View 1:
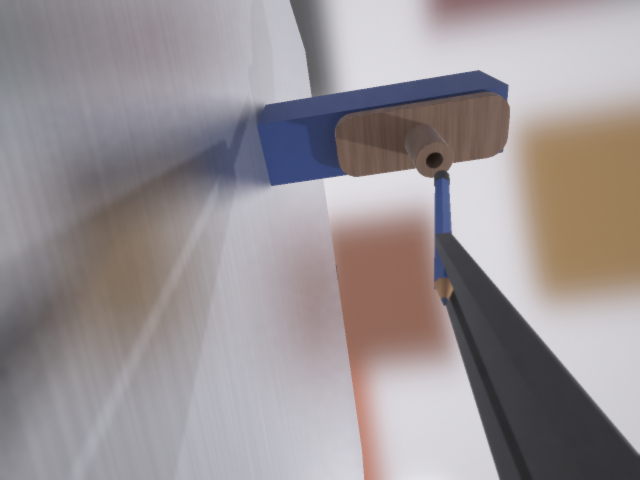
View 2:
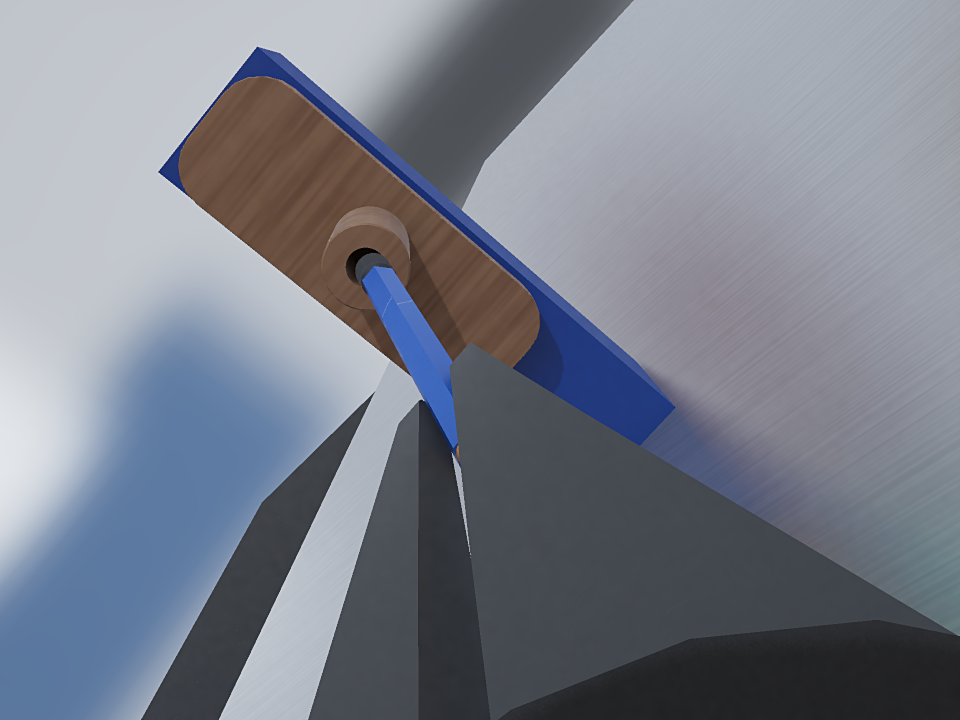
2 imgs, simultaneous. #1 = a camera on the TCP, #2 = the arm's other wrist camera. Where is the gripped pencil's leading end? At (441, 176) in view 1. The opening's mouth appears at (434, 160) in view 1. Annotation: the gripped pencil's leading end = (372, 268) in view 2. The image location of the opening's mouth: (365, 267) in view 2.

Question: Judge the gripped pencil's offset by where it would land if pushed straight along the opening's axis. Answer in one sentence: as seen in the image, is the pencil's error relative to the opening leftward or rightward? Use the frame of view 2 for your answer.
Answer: Its error is rightward.
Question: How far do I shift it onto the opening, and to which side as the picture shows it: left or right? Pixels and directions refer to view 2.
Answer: 2 mm to the left
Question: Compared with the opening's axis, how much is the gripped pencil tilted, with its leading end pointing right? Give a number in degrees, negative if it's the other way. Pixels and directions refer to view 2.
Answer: -12
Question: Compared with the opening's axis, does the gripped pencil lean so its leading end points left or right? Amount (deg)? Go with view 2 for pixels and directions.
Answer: 12 deg left
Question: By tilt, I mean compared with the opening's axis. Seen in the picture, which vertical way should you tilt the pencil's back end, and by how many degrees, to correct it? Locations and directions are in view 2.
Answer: Up, 8°
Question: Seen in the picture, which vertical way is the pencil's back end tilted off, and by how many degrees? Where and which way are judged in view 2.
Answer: Down, 8°
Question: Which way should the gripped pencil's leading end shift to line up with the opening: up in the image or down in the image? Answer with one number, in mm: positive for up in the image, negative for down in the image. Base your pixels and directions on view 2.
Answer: -2
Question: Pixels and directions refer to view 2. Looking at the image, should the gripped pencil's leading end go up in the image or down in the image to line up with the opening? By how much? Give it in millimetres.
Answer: 2 mm down
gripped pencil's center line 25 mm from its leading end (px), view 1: (442, 201)
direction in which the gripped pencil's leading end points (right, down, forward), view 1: [0.24, -0.56, 0.80]
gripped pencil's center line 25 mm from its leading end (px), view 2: (396, 309)
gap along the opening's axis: 14 mm
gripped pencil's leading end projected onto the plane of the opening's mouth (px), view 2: (373, 257)
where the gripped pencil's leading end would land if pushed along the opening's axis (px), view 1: (434, 165)
